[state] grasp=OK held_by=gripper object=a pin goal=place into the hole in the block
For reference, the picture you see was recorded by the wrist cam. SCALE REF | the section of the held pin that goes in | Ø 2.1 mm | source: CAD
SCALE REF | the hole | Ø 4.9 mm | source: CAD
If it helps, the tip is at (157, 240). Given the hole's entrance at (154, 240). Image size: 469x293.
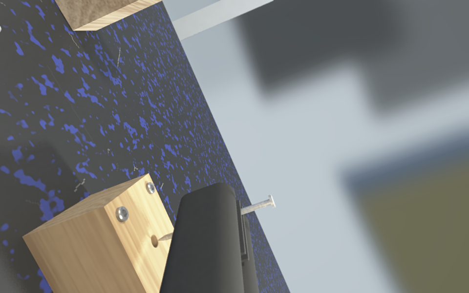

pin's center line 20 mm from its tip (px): (206, 223)
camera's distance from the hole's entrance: 10.9 cm
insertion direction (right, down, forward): [-0.93, 0.35, 0.11]
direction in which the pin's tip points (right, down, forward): [-0.93, 0.35, 0.11]
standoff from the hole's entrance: 0.0019 m
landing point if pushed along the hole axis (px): (153, 241)
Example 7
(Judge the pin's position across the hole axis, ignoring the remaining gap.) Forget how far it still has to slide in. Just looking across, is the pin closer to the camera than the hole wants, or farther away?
closer
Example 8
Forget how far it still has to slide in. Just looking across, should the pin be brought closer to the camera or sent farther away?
farther away
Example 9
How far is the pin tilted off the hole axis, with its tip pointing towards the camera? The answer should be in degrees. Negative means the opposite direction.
0
